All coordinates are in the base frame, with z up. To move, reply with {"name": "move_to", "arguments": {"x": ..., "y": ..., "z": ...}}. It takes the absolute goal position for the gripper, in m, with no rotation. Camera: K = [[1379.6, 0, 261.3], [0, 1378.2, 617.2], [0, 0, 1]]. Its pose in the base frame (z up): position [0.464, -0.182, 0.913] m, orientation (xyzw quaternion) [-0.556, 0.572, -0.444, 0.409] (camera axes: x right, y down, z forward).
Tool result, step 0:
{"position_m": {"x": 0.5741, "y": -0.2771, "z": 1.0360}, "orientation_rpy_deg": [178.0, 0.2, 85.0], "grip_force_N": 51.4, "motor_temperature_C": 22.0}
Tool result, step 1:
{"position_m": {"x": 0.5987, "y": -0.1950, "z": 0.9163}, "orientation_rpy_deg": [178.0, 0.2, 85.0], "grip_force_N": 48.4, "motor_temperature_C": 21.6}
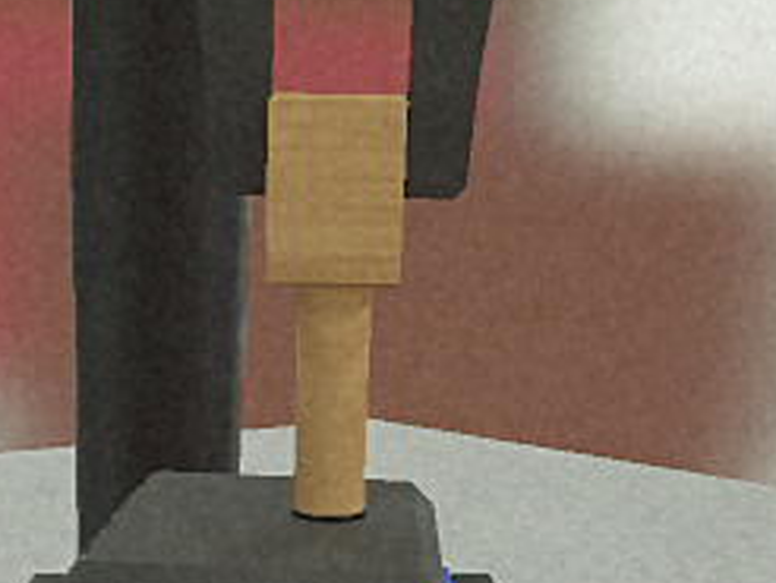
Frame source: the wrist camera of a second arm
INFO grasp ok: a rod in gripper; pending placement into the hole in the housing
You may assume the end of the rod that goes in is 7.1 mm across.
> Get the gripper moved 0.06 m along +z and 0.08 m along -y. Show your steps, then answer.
Now at {"x": 0.5987, "y": -0.1950, "z": 0.9163}
Move by {"x": 0.0000, "y": -0.0800, "z": 0.0600}
x: 0.5987 + 0.0000 = 0.5987
y: -0.1950 - 0.0800 = -0.2750
z: 0.9163 + 0.0600 = 0.9763
Answer: {"name": "move_to", "arguments": {"x": 0.5987, "y": -0.2750, "z": 0.9763}}
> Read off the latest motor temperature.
21.6 C
